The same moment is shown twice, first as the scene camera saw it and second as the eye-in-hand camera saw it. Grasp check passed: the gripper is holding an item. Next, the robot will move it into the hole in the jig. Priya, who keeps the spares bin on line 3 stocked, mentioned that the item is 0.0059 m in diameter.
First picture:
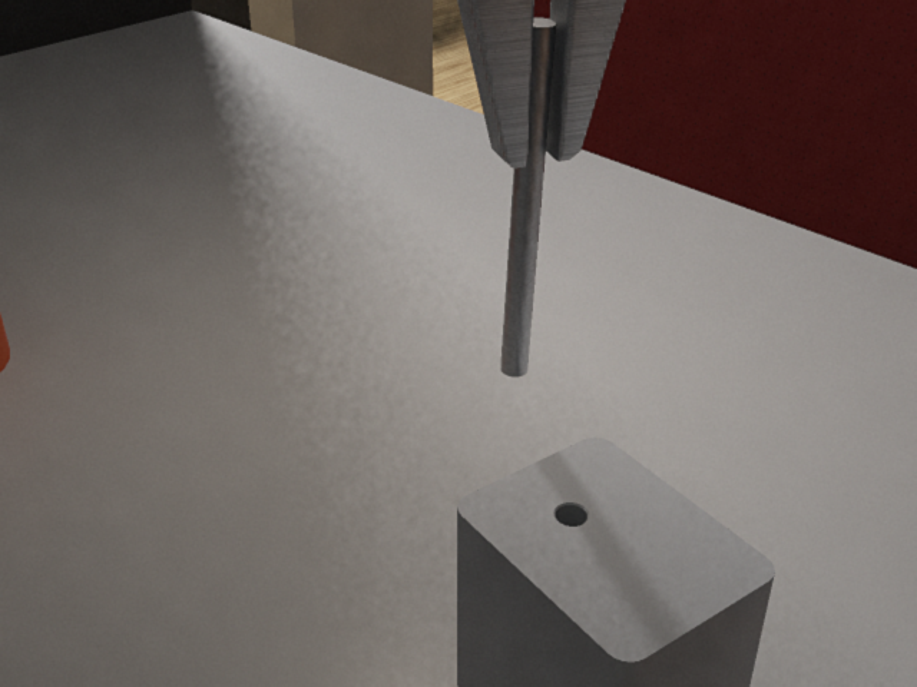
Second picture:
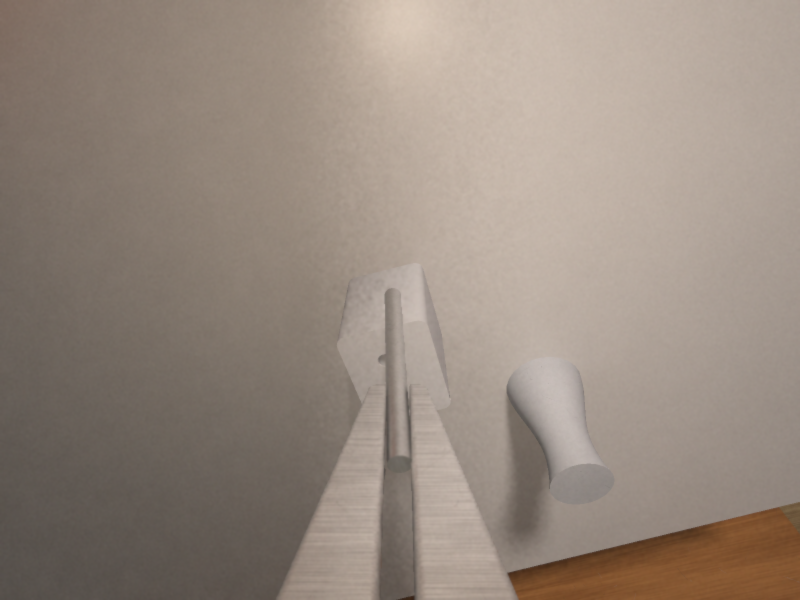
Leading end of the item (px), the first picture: [514, 369]
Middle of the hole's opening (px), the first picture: [571, 514]
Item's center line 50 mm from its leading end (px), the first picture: [530, 151]
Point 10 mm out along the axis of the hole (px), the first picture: [574, 474]
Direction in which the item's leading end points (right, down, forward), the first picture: [-0.03, 0.85, 0.53]
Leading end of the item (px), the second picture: [392, 295]
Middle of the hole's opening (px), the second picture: [385, 360]
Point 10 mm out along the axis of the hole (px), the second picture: [385, 376]
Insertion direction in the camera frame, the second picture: [0.00, -0.52, 0.85]
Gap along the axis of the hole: 0.0088 m
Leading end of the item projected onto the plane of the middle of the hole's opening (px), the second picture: [393, 283]
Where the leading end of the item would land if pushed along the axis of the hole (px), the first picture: [512, 402]
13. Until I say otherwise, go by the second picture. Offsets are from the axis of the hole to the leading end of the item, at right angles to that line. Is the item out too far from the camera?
No
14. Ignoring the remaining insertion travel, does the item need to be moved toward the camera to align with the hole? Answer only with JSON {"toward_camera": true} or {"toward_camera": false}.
{"toward_camera": false}
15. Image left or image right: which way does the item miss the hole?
Image right
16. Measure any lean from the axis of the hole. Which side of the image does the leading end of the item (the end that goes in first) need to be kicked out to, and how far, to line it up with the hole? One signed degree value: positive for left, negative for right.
-2°
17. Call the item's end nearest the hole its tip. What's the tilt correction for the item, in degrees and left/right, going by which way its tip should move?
2° right
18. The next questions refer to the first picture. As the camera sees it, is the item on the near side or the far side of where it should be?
the far side
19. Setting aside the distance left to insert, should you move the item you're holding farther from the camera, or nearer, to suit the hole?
Nearer
